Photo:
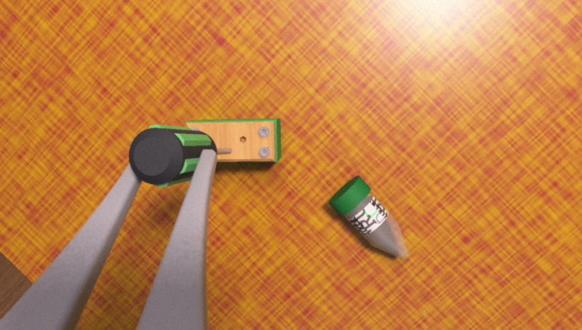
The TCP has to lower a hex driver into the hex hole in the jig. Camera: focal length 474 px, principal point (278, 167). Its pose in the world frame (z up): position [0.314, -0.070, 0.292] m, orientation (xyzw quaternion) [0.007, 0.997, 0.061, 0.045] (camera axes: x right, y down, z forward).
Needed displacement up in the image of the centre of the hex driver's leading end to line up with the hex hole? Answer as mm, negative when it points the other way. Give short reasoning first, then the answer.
Tip at (229, 150), hex hole at (242, 139)
Gap along the axis ≈ 28.8 mm
Pushed straight in, it lands at (239, 146)
Its miss has a component of 6.3 px down in the image
Scale that way ≈ 1.8 px/mm
Offset = 6.3 / 1.8 = 3.5 mm
Answer: 3.5

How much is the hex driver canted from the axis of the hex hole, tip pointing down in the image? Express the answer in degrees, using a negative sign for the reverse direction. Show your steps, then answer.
Tip at (229, 150)
50 mm back along its center line: (197, 153)
If it were straight, that would be at (205, 161)
The difference has a component of 8.7 px up in the image
At about 2.54 px/mm, that's 8.7 / 2.54 = 3.4 mm
Its back end leans asin(3.4 / 50) = 4° that way, so its tip points down in the image
Answer: 4

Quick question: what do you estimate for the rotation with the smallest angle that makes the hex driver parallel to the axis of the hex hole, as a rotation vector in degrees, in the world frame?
[-4, -3, 0]

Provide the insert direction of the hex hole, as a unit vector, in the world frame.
[0.00, 0.00, -1.00]

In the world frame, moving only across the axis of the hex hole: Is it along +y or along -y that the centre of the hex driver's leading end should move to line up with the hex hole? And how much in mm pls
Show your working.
Move right ≈ 2.0 mm, along [-1.00, 0.02, 0.00]
Move down in the image ≈ -3.5 mm, along [0.02, 1.00, 0.00]
y: 2.0 × 0.02 + -3.5 × 1.0 = -3.5 mm
Answer: 3.5 mm -y

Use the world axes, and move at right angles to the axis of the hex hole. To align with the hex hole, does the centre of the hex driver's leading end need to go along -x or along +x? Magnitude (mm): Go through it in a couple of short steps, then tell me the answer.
Move right ≈ 2.0 mm, along [-1.00, 0.02, 0.00]
Move down in the image ≈ -3.5 mm, along [0.02, 1.00, 0.00]
x: 2.0 × -1.0 + -3.5 × 0.02 = -2.1 mm
Answer: 2.1 mm -x

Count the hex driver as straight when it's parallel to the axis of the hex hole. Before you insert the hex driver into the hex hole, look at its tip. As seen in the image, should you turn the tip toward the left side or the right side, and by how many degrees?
The left side, 3 degrees

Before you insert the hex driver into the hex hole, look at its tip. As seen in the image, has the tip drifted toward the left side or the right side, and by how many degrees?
The right side, 3 degrees

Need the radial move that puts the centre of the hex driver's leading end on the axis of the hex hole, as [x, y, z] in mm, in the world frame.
[-2.0, -3.5, 0.0]

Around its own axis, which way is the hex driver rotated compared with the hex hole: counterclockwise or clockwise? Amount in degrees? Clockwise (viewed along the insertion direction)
Unclear from this view: somewhere between 14 deg clockwise and 29 deg counterclockwise. I'd look again from closer, or from another side.
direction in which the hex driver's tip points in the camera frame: [0.15, -0.05, 0.99]
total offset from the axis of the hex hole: 4.0 mm
